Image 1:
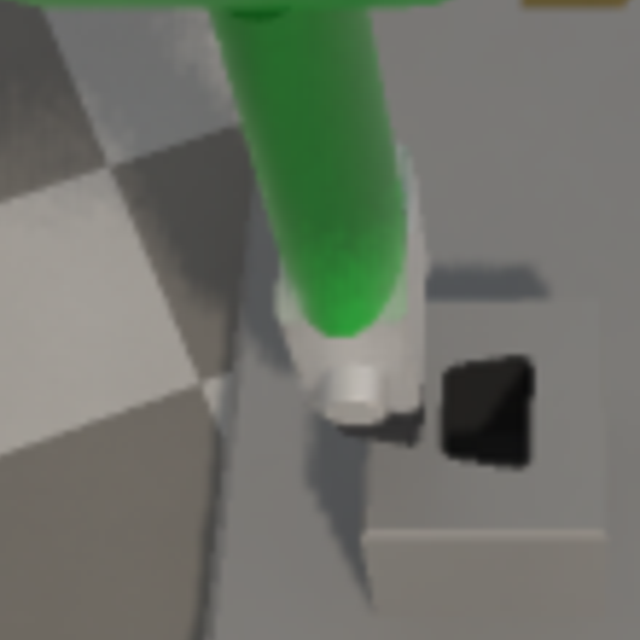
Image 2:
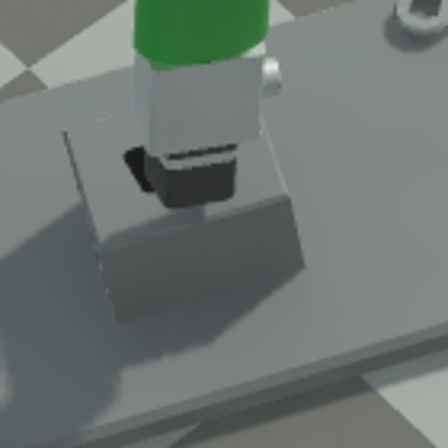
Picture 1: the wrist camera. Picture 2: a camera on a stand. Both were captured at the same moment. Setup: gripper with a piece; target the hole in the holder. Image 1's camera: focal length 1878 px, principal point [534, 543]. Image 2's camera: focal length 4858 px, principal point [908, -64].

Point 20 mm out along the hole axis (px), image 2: [142, 28]
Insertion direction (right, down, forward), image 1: [0.02, 0.49, 0.87]
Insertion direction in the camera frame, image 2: [0.03, 0.65, 0.76]
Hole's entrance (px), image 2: [174, 161]
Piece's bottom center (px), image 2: [193, 184]
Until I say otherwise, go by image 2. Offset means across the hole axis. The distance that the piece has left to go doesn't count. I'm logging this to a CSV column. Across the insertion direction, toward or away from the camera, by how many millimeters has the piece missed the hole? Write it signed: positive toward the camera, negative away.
6.5
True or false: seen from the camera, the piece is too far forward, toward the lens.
True
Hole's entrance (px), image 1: [487, 411]
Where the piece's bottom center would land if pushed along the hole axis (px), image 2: [199, 210]
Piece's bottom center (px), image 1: [381, 387]
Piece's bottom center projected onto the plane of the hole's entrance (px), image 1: [386, 422]
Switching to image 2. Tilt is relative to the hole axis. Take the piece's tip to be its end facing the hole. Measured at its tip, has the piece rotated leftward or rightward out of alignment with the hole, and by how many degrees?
Leftward, 10.5°
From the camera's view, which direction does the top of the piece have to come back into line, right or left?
Left
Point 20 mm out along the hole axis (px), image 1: [473, 214]
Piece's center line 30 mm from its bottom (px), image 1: [322, 138]
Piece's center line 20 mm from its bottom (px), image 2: [200, 40]
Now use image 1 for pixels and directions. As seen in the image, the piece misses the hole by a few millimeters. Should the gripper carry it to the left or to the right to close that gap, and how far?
To the right, 6.6 mm
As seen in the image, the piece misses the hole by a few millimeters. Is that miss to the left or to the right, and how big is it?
To the left, 6.6 mm
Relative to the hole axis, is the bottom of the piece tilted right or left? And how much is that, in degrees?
Right, 1.3°
